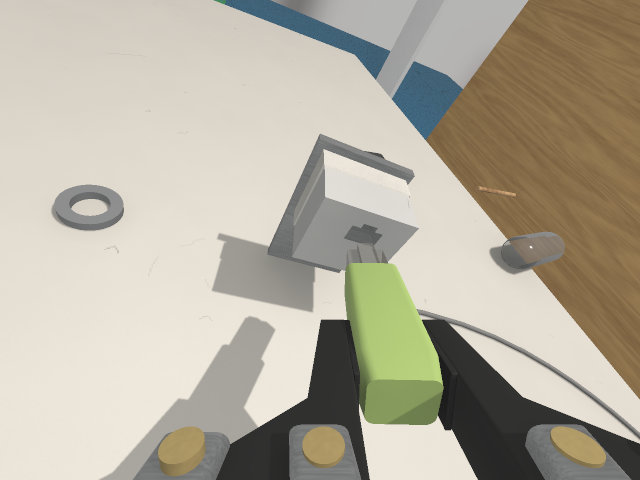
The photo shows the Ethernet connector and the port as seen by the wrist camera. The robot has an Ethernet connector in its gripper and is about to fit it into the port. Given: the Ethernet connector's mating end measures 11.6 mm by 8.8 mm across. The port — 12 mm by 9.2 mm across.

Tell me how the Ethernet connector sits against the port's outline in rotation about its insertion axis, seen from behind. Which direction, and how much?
Counterclockwise, 23 degrees

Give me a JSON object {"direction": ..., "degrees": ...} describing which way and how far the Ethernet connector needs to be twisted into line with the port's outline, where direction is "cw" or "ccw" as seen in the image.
{"direction": "cw", "degrees": 23}

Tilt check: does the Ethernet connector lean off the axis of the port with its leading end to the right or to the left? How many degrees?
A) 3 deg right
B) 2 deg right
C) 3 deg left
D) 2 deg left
C

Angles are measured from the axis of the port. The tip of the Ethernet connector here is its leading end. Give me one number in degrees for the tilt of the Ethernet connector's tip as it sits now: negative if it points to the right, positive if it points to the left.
+3°

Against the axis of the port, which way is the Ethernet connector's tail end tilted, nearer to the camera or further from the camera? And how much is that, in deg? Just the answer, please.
nearer, 25 deg
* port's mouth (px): (363, 236)
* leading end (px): (364, 258)
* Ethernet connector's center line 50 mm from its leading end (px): (396, 380)
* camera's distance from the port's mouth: 10.8 cm
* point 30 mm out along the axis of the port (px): (373, 312)
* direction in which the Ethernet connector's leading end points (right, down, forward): [0.02, -0.38, 0.92]
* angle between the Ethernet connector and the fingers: 10 deg

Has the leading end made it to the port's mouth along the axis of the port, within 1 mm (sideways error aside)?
no
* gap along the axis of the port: 10.3 mm
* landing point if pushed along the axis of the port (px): (361, 235)
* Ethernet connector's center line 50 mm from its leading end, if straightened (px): (386, 435)
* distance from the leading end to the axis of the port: 0.9 mm
